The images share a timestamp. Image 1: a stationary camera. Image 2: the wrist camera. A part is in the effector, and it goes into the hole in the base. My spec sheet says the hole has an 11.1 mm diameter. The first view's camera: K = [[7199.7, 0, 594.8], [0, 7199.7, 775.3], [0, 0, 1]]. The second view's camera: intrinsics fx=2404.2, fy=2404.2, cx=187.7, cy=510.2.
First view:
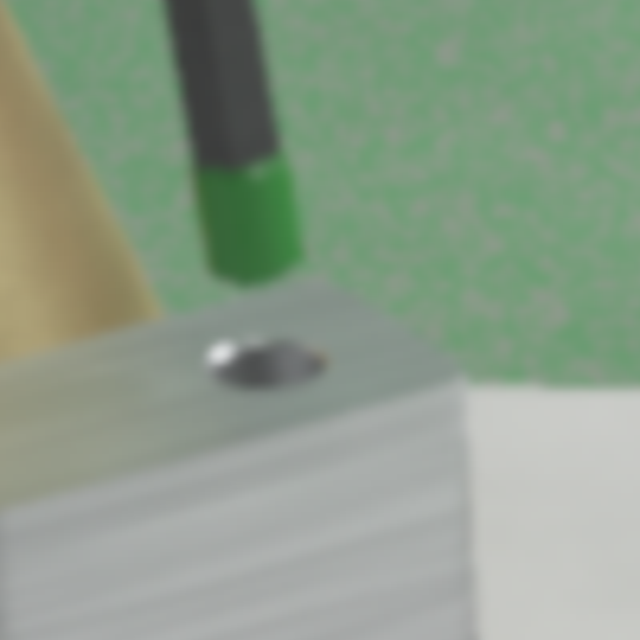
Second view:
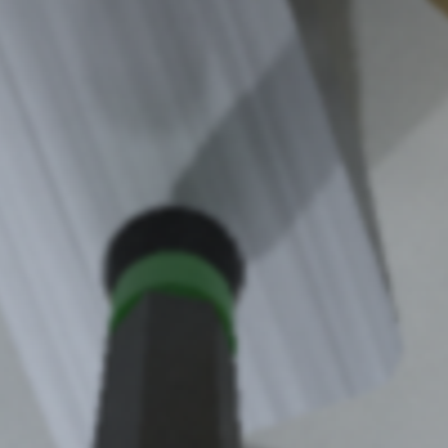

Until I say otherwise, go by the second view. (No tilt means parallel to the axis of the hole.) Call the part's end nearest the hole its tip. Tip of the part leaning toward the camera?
No
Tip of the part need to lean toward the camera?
Yes
